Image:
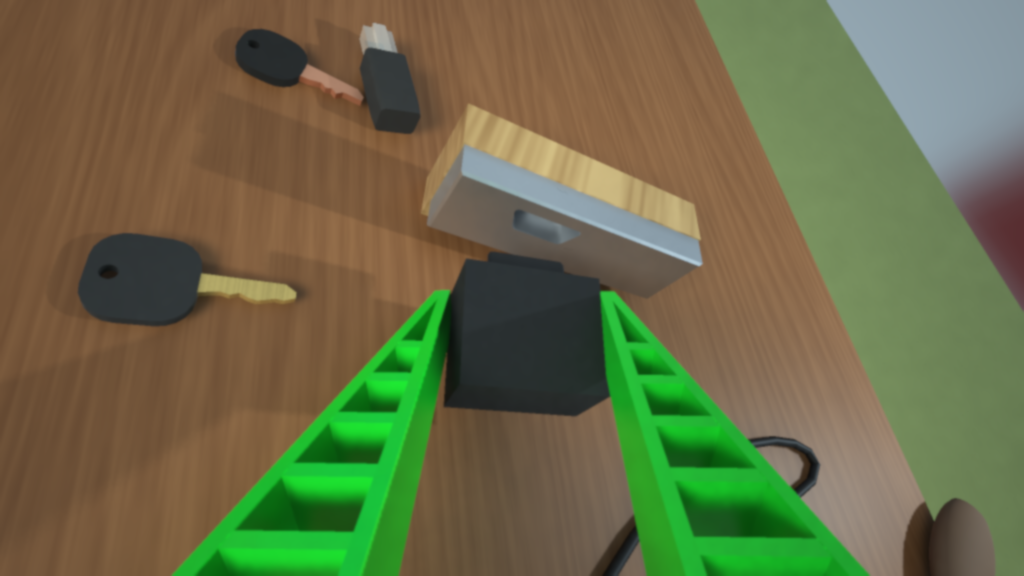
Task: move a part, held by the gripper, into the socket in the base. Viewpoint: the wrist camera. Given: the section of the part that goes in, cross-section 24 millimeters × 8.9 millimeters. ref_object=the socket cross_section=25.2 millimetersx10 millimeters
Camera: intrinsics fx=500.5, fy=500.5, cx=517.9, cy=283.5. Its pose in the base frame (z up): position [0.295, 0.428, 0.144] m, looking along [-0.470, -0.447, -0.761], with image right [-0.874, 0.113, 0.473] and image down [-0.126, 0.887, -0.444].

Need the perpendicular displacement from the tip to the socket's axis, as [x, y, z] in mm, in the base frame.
[-8.5, 1.4, -2.6]

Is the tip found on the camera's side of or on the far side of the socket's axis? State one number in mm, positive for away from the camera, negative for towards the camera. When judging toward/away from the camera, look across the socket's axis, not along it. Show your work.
Tip at (522, 263), socket at (542, 229)
Gap along the axis ≈ 18.4 mm
Pushed straight in, it lands at (524, 216)
Its miss has a component of 12.1 px towards the camera
Scale that way ≈ 1.88 px/mm
Offset = 12.1 / 1.88 = 6.4 mm
So: -6.4

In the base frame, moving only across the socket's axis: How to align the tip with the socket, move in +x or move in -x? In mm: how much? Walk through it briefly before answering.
Move right ≈ 6.3 mm, along [-0.86, 0.15, 0.48]
Move away from the camera ≈ 6.4 mm, along [-0.48, 0.08, -0.88]
x: 6.3 × -0.86 + 6.4 × -0.48 = -8.5 mm
So: -x, 8.5 mm

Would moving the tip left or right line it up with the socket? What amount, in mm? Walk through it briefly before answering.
Tip at (522, 263), socket at (542, 229)
Gap along the axis ≈ 18.4 mm
Pushed straight in, it lands at (524, 216)
Its miss has a component of 18.9 px left
Scale that way ≈ 3.01 px/mm
Offset = 18.9 / 3.01 = 6.3 mm
So: right, 6.3 mm

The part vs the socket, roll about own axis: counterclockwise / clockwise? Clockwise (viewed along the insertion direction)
counterclockwise

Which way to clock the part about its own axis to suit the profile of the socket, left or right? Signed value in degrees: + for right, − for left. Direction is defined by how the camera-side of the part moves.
11

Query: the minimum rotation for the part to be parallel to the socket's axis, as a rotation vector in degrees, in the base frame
[2, 0, -3]

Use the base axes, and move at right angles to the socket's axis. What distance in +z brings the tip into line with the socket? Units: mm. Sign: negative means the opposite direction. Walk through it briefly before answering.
Move right ≈ 6.3 mm, along [-0.86, 0.15, 0.48]
Move away from the camera ≈ 6.4 mm, along [-0.48, 0.08, -0.88]
z: 6.3 × 0.48 + 6.4 × -0.88 = -2.6 mm
So: -2.6

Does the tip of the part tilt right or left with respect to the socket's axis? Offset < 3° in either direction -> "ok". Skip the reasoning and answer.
ok

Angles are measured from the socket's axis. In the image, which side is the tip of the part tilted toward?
Left

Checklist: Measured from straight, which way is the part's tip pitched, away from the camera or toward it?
The tip is pitched 3° toward the camera.

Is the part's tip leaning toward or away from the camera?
It's leaning toward the camera.

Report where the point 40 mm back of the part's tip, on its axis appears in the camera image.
(524, 391)

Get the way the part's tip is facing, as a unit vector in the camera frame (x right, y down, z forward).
[-0.01, -0.88, 0.47]

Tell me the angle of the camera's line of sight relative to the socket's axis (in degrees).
52°
